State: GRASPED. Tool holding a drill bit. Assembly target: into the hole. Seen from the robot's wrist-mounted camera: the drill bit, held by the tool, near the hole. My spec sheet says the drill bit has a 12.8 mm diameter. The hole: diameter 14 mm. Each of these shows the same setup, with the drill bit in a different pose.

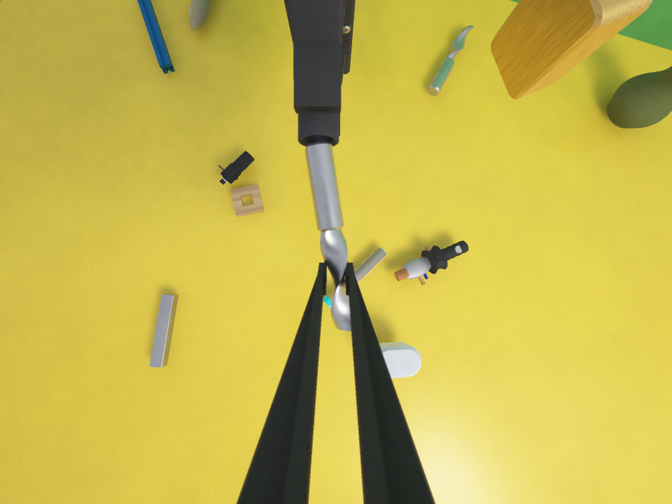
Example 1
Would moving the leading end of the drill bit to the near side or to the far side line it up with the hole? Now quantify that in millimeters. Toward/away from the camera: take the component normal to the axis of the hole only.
Far side, 3 mm
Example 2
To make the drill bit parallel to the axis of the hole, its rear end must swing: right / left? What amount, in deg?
Left, 9°
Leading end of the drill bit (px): [317, 145]
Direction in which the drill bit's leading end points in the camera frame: [-0.15, -0.98, -0.10]

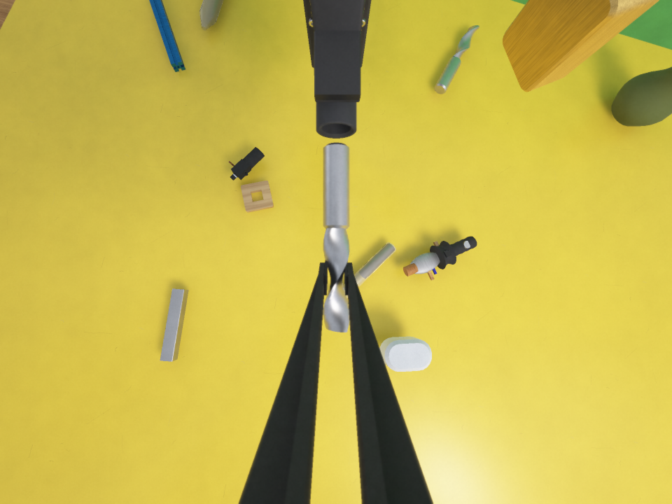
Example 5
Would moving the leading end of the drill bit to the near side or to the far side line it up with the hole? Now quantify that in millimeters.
0 mm
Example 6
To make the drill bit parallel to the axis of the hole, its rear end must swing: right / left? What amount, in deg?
0°
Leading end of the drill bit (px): [336, 146]
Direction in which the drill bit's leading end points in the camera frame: [0.00, -1.00, 0.00]
